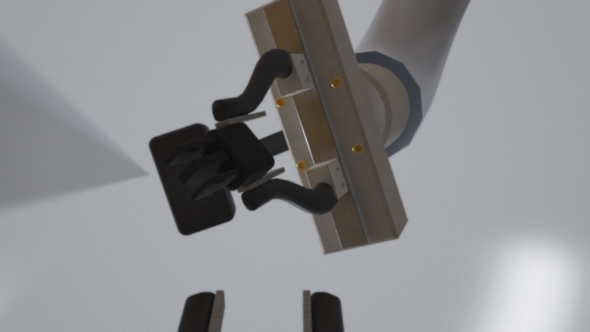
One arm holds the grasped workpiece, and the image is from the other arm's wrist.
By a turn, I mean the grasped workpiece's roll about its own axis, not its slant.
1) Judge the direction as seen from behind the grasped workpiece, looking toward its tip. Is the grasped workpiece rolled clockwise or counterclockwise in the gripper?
clockwise
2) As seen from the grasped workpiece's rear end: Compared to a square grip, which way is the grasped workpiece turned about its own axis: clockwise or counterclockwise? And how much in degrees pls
clockwise, 24°
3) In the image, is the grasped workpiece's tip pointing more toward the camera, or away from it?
toward
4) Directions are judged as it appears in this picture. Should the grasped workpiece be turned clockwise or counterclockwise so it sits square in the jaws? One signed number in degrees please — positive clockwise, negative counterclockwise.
24
